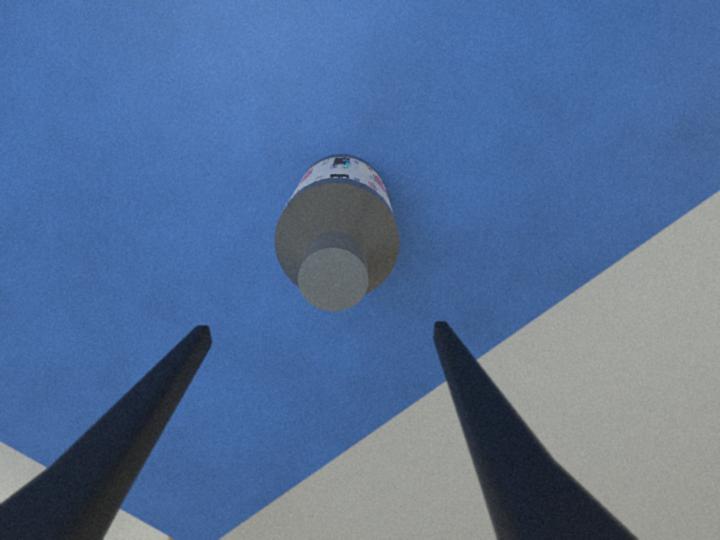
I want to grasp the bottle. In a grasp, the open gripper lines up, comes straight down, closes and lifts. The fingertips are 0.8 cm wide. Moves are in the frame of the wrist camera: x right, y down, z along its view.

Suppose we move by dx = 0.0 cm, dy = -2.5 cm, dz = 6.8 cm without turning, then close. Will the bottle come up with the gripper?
Yes.

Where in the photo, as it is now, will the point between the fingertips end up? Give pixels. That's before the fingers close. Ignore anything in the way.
(336, 252)

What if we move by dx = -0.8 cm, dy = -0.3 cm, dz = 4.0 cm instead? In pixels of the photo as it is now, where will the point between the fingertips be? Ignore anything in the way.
(310, 307)

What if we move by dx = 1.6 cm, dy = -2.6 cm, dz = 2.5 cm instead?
(377, 245)

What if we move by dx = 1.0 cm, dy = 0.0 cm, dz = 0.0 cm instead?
(357, 332)

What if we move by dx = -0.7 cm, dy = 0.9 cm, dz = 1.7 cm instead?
(305, 352)
